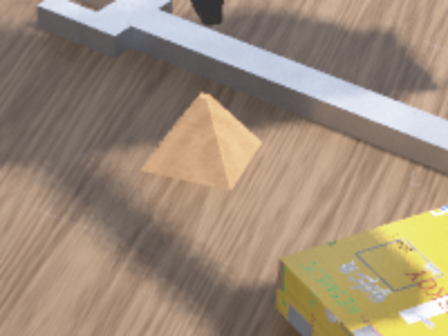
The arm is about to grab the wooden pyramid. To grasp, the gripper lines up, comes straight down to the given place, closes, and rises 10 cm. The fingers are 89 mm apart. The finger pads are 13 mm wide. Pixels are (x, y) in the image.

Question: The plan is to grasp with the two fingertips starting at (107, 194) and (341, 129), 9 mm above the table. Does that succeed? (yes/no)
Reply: no
